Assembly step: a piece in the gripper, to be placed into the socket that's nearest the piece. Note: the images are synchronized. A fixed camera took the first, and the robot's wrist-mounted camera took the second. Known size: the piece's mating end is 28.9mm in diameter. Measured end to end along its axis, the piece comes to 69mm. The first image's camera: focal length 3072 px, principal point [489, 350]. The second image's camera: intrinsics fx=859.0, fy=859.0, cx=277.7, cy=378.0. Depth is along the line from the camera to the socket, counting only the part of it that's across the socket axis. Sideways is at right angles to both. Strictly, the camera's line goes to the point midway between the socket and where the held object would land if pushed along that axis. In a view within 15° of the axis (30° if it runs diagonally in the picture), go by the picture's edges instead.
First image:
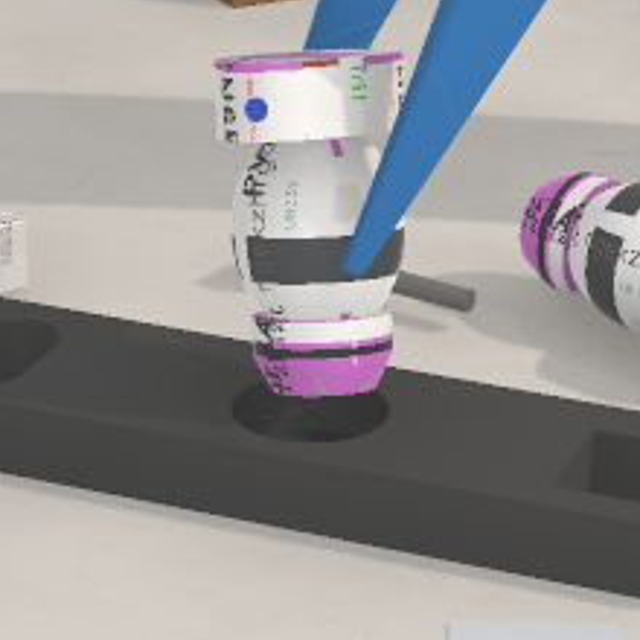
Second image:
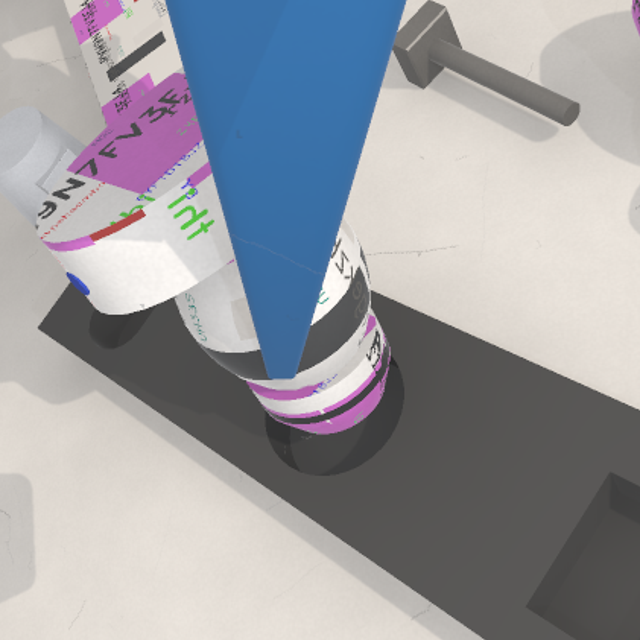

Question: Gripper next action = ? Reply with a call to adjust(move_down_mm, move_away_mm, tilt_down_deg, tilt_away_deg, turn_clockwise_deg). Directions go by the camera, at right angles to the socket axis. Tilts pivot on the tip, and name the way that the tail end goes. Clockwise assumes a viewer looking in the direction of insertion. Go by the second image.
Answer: adjust(2.3, 2.0, 11, -12, 0)

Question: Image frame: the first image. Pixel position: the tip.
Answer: [324, 388]

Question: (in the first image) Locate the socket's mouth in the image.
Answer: [310, 408]

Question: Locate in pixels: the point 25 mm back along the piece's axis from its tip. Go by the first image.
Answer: [319, 268]

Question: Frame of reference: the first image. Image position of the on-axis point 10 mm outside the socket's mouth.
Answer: [311, 364]

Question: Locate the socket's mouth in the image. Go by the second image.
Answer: [332, 403]

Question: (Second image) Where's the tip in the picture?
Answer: [337, 393]

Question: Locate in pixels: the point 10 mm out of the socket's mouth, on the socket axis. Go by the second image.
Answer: [312, 385]

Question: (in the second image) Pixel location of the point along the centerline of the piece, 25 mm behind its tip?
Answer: [288, 311]

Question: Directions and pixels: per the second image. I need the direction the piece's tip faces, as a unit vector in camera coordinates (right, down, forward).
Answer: [0.42, 0.64, 0.64]

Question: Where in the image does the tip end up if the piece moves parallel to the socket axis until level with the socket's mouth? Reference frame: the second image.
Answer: [345, 401]

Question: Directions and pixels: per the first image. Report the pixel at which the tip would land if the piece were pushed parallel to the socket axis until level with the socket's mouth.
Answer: [324, 407]

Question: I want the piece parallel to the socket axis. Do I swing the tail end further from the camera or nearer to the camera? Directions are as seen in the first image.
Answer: Nearer

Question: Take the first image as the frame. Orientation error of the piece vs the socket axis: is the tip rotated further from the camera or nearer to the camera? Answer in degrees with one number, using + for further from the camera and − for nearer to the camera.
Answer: -16.0
